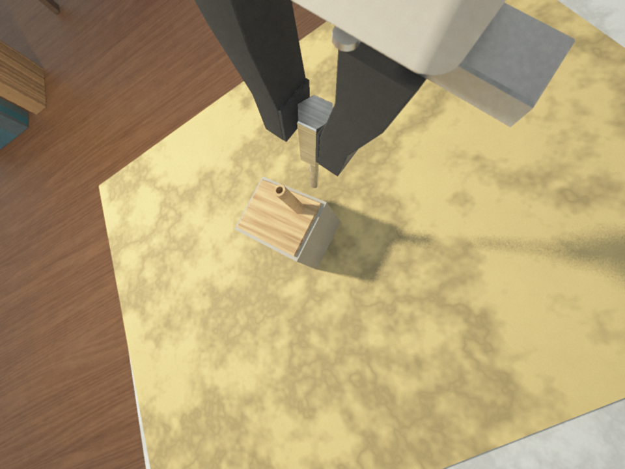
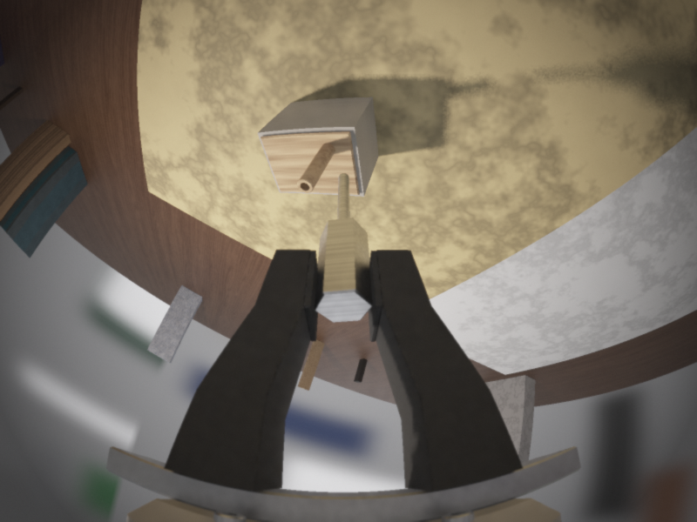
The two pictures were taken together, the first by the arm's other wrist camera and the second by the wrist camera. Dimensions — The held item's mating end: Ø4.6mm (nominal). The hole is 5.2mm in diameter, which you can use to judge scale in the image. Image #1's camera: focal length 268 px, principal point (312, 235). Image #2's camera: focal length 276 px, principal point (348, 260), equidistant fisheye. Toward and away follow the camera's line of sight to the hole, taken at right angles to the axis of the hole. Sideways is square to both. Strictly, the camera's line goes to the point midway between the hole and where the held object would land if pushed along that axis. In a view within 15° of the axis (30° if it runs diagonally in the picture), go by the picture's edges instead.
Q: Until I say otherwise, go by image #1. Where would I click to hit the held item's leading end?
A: (314, 184)

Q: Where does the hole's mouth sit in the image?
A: (279, 190)

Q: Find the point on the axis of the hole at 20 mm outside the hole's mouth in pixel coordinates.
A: (265, 176)

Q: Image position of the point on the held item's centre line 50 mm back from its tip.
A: (314, 139)

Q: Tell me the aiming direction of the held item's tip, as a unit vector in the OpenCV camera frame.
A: [0.00, 0.21, 0.98]

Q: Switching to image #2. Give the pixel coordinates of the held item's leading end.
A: (343, 177)

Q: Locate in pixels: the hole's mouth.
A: (304, 186)

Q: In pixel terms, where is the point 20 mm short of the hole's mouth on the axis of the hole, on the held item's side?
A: (288, 213)

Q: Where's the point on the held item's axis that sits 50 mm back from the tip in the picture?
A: (343, 258)

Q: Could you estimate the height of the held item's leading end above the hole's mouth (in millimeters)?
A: 5.3 mm

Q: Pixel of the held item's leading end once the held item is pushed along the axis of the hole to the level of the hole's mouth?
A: (347, 171)

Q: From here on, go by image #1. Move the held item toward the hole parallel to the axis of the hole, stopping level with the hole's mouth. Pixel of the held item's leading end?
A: (316, 188)

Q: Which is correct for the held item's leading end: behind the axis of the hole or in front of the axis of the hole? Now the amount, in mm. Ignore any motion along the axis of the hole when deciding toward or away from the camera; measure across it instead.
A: In front, 18.0 mm

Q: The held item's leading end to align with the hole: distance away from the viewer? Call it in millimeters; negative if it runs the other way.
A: 18.0

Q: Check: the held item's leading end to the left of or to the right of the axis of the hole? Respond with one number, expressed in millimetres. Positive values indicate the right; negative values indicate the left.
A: 18.6

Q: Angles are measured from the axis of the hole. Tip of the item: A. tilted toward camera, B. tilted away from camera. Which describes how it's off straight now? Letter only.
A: B

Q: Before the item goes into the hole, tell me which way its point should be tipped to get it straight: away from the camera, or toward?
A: Toward
